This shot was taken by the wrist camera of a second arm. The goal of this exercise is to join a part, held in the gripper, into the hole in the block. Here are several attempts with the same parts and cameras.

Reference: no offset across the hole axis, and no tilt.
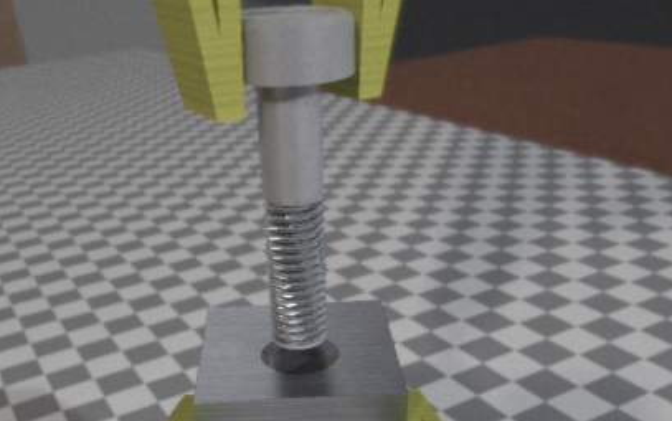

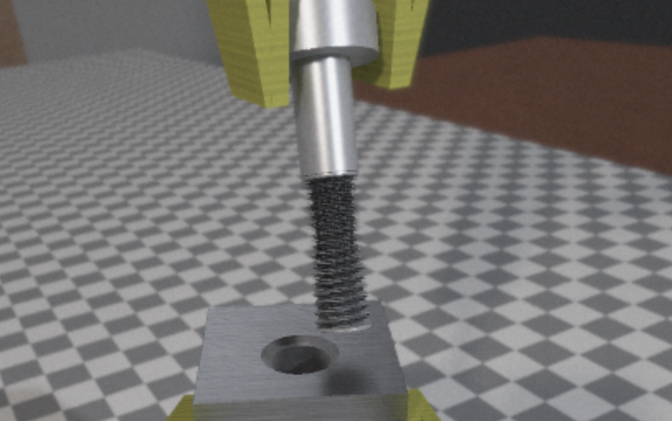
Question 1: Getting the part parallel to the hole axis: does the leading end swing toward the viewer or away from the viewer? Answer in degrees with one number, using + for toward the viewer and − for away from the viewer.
-20

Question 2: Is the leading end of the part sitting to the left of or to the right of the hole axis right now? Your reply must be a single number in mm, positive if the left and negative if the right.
-7.8

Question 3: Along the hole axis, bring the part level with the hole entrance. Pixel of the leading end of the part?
(343,357)

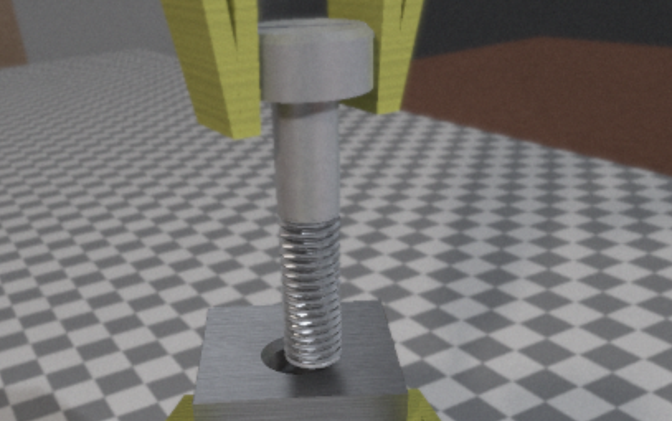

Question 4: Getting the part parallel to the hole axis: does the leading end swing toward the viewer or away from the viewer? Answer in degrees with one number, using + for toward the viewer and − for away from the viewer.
0

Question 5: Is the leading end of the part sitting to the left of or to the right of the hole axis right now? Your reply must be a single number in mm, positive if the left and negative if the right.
-2.3

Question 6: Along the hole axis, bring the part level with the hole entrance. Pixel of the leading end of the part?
(313,365)

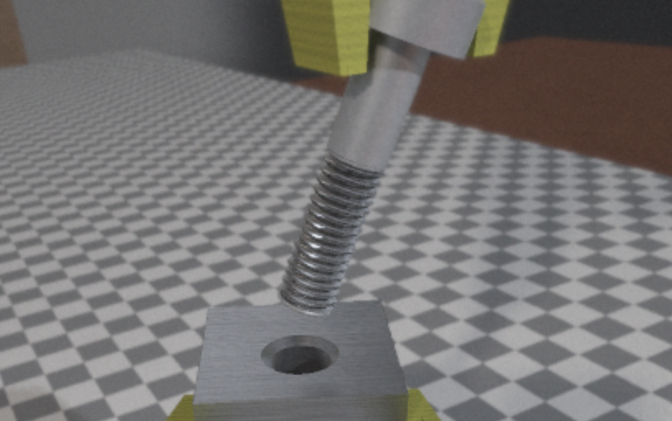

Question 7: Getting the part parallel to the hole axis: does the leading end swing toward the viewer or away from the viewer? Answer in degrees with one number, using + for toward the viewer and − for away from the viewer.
0

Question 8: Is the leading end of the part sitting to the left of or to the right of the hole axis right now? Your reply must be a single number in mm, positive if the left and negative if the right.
-1.0

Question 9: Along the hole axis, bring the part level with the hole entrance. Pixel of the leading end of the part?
(305,357)

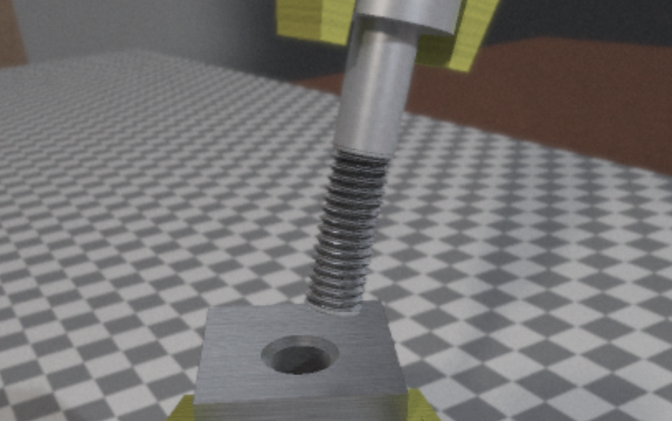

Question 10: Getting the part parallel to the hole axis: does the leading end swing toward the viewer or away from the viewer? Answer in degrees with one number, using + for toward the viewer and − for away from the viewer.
-9

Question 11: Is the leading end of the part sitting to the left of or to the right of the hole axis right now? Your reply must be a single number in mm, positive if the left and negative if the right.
-5.8

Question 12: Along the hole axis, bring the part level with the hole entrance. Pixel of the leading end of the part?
(332,360)

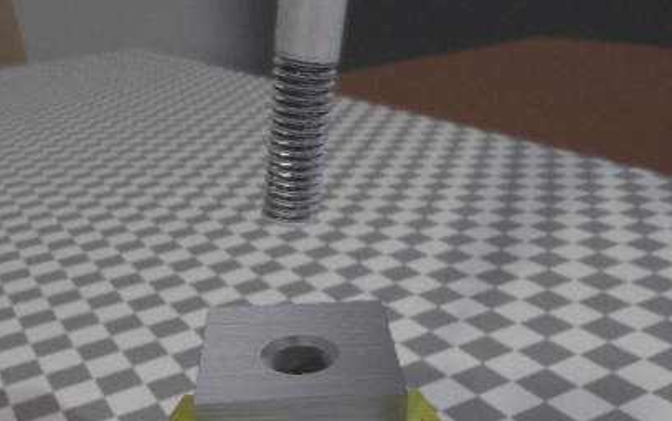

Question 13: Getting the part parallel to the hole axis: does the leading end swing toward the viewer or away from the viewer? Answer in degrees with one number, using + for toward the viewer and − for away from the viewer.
2

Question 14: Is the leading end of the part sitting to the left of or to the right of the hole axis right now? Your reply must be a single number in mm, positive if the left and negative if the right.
0.9

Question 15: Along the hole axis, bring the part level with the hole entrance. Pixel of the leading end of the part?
(294,338)

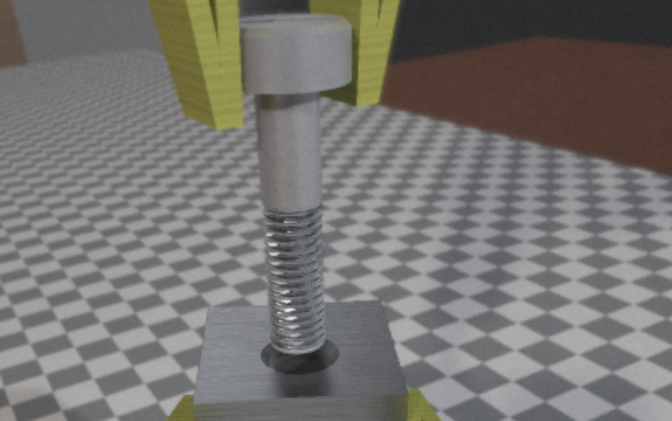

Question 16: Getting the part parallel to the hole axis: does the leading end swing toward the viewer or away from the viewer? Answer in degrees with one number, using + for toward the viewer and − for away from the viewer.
0

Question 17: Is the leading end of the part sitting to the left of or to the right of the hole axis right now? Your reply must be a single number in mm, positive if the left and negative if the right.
0.3

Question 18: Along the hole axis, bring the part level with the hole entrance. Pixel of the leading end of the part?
(298,352)
